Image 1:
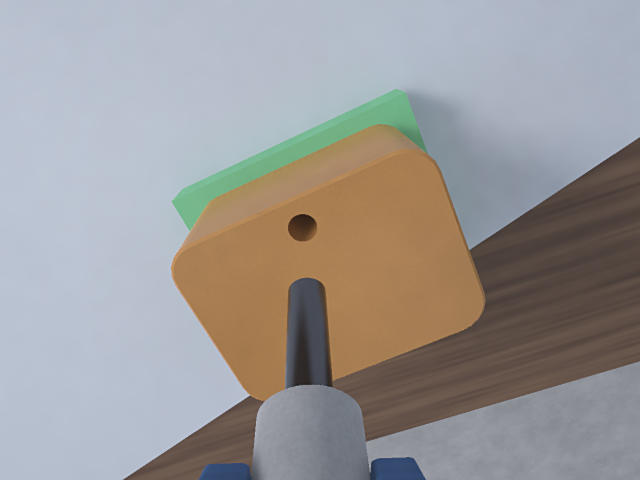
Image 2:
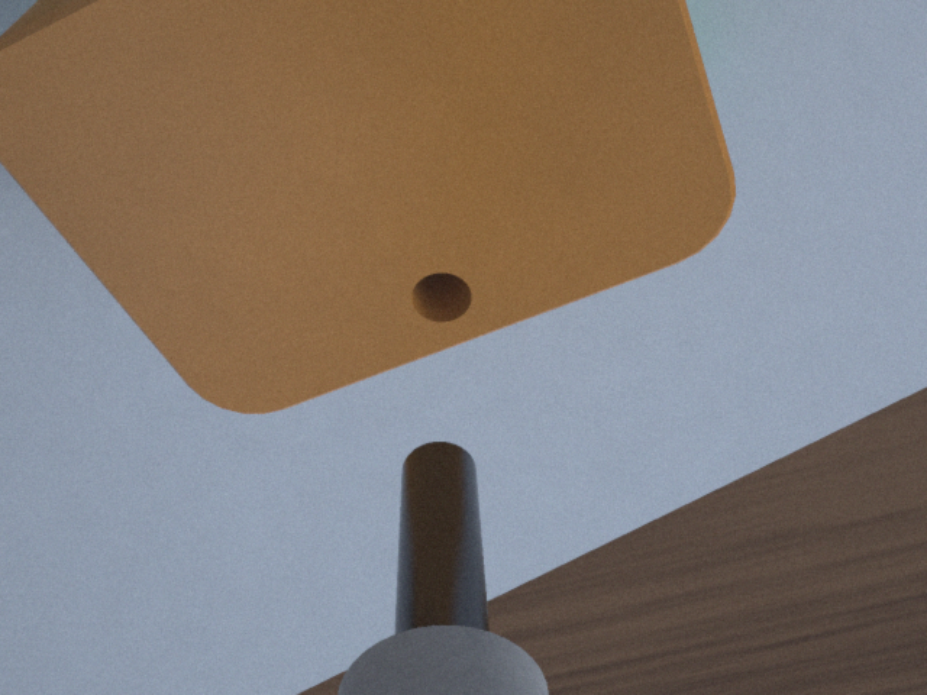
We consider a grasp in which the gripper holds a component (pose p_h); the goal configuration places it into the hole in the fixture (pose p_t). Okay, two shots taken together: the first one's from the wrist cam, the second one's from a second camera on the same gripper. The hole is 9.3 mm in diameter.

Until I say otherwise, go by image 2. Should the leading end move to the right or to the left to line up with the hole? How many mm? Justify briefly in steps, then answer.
Leading end at (439, 472), hole at (441, 298)
Gap along the axis ≈ 38.8 mm
Pushed straight in, it lands at (435, 289)
Its miss has a component of 6.1 px to the left
Scale that way ≈ 6.48 px/mm
Offset = 6.1 / 6.48 = 0.9 mm
=> Right, 0.9 mm
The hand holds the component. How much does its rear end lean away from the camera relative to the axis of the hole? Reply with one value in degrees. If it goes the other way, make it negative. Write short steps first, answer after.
If it were straight, the component would be seen about 46° from end-on
It's seen about 35° from end-on
Its rear end leans 46 - 35 = 11° nearer to the camera, so its leading end points further from the camera
=> -11
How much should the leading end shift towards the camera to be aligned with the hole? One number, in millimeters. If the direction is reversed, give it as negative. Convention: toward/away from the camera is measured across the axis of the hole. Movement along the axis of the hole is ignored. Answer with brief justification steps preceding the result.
Image 2: leading end at (439, 472), hole at (441, 298)
Image 1: leading end at (306, 292), hole at (302, 228)
Let g be the gap along the axis, d the offset away from image 2's camera, and s the offset to the right in image 2
s ≈ -0.9 mm
In image 2 it looks 21.0 mm out along the axis: 0.57 g + 0.82 d = 21.0
In image 1 it looks 15.3 mm out along the axis: 0.36 g - 0.93 d + 0.03 s = 15.3
Solving: g = 38.9 mm, d = -1.4 mm
=> -1.4
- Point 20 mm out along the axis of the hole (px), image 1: (302, 254)
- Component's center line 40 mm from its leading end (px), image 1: (310, 449)
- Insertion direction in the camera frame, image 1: [-0.04, -0.38, 0.92]
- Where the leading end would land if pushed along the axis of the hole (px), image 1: (305, 232)
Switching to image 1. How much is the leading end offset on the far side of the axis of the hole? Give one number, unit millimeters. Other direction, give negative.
1.6
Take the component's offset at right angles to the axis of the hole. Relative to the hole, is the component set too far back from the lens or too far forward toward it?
Too far back from the lens, 1.6 mm.
